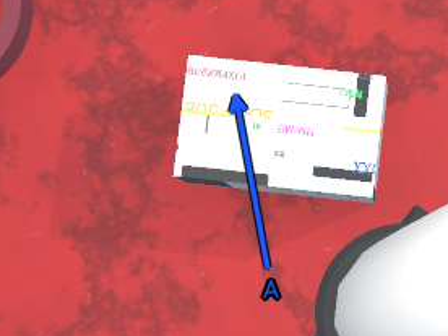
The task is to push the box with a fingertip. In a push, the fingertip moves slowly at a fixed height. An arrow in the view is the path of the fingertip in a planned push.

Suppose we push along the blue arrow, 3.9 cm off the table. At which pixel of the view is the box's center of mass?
(283, 131)

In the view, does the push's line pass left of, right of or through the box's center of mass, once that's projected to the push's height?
Left of it

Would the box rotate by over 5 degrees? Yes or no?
Yes
